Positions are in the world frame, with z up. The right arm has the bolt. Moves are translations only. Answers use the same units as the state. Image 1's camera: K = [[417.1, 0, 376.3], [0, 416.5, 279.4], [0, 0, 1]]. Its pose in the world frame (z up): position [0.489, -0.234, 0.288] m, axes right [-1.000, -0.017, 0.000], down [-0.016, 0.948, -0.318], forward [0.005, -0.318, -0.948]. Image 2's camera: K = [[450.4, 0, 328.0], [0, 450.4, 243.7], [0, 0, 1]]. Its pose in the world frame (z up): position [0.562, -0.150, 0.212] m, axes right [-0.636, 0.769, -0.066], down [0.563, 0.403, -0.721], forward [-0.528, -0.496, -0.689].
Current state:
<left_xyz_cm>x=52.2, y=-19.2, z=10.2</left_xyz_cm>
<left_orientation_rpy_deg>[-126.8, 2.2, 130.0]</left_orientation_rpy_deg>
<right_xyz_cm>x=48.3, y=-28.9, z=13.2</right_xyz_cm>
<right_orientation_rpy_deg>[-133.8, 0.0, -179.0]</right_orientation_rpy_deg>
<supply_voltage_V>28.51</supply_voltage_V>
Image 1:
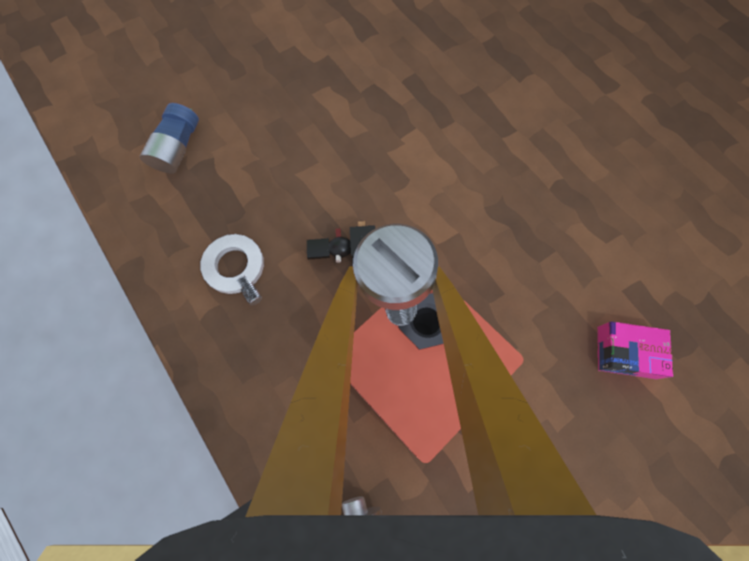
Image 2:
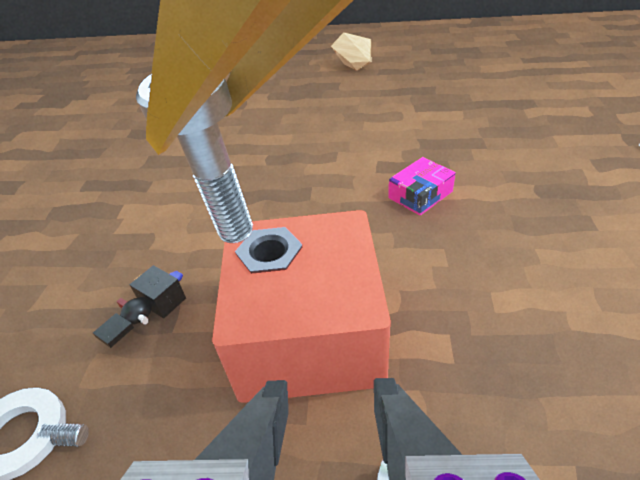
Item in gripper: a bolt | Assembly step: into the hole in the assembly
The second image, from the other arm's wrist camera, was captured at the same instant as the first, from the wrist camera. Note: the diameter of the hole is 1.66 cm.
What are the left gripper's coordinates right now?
x=52.2, y=-19.2, z=10.2
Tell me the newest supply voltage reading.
28.51 V
